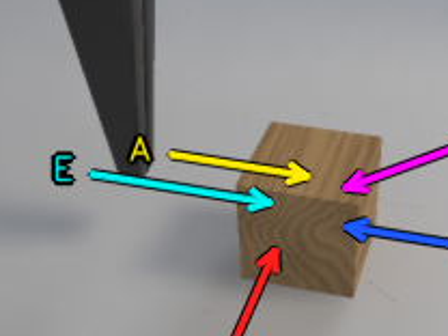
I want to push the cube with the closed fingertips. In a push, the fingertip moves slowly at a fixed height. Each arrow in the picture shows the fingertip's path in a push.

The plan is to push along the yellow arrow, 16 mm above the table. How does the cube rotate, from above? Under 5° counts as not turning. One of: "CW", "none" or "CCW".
CW
